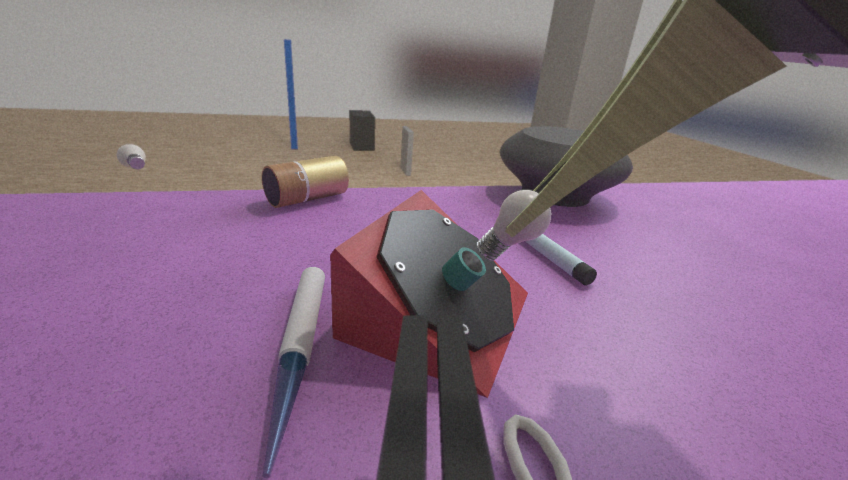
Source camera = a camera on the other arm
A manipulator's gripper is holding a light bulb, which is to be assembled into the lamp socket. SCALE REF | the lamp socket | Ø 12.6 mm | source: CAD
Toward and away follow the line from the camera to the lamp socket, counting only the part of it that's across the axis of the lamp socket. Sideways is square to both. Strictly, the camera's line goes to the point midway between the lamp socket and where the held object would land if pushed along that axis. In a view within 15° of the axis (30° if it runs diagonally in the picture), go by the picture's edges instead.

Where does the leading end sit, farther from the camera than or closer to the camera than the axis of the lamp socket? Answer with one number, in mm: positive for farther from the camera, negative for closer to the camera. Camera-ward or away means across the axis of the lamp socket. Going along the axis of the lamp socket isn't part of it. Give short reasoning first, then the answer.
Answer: Leading end at (486, 250), lamp socket at (472, 261)
Gap along the axis ≈ 8.1 mm
Pushed straight in, it lands at (474, 261)
Its miss has a component of 2.1 px farther from the camera
Scale that way ≈ 1.08 px/mm
Offset = 2.1 / 1.08 = 1.9 mm
Final answer: +1.9
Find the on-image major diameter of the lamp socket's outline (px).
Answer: 27
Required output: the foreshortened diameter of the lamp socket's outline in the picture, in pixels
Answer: 14
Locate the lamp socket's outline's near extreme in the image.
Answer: (467, 266)
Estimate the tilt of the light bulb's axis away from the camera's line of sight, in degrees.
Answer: 61
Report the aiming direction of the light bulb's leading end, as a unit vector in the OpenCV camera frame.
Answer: [-0.56, 0.61, 0.56]
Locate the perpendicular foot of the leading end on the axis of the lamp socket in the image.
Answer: (483, 251)
